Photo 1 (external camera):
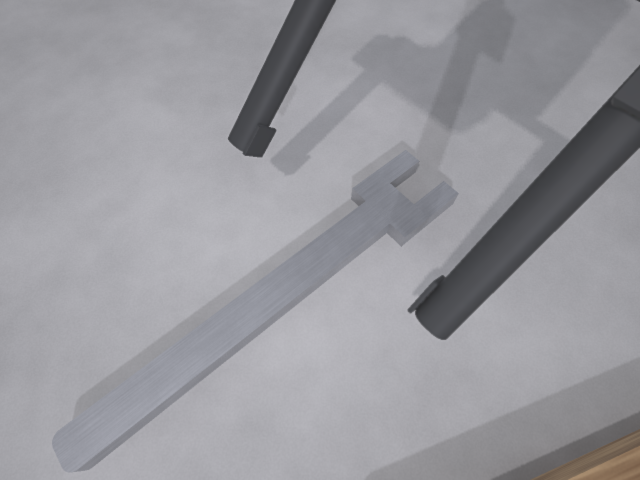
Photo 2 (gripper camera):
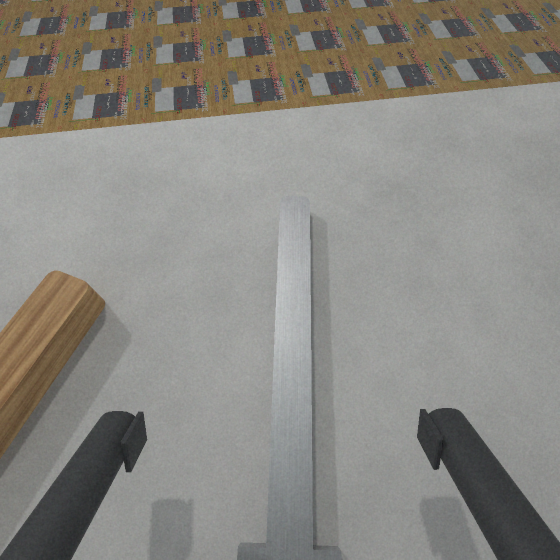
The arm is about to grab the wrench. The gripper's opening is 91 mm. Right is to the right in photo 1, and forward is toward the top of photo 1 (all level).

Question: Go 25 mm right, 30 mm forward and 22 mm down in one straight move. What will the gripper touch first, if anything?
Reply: Nothing
